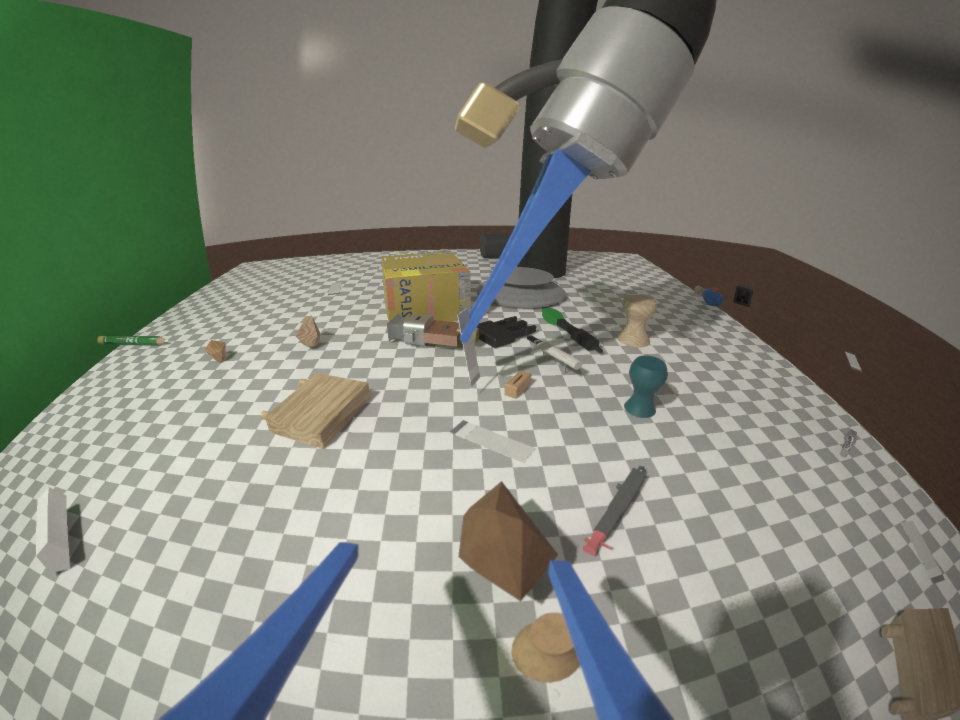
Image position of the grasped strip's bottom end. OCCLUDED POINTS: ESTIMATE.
[475, 382]

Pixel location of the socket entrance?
[518, 378]

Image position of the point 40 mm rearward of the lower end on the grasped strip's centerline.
[464, 322]

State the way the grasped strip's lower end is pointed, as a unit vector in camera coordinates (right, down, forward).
[0.16, 0.91, 0.38]

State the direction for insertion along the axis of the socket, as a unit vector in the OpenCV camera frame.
[-0.01, 0.88, 0.47]

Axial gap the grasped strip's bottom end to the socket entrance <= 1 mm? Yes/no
Yes

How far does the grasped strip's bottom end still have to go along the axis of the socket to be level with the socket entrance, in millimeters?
0 mm

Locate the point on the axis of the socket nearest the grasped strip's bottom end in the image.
[518, 378]

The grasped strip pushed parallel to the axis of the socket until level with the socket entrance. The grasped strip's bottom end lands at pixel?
[475, 382]

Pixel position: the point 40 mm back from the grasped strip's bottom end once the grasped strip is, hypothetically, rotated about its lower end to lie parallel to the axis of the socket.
[475, 324]

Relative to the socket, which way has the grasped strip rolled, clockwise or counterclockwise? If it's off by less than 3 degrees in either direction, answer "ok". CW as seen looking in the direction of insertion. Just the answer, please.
Counterclockwise

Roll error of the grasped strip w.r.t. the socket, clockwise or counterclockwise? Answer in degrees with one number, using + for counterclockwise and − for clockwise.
+7.9

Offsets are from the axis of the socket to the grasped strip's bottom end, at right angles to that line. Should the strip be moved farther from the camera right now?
Yes

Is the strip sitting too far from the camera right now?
No

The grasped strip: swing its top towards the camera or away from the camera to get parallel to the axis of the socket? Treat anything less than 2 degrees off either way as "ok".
Towards

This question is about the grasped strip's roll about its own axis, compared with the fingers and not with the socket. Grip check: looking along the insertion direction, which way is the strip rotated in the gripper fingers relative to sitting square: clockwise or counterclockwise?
Clockwise

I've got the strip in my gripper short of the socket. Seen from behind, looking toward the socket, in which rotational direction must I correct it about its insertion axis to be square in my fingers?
Counter-clockwise
